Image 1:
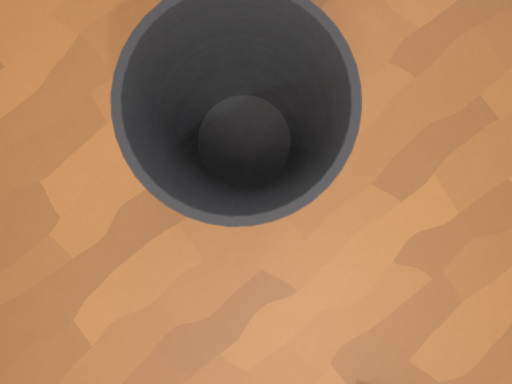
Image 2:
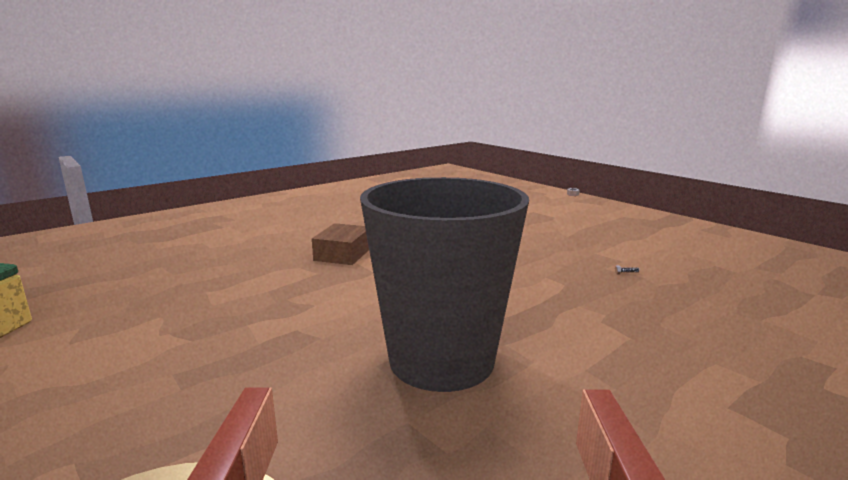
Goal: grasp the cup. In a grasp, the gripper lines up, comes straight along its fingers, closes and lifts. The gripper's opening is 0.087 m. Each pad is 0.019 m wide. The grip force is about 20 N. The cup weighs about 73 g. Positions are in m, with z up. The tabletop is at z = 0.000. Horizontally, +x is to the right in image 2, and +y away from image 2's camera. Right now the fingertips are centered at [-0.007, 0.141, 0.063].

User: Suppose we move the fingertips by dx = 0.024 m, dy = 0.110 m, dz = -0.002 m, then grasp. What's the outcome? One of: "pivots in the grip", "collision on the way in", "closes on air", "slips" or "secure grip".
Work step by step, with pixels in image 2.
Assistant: Open fingertips: [385, 272] and [563, 272]
Their height above the table: 0.061 m
Way in: a finger hits the cup at [383, 260].
Answer: collision on the way in
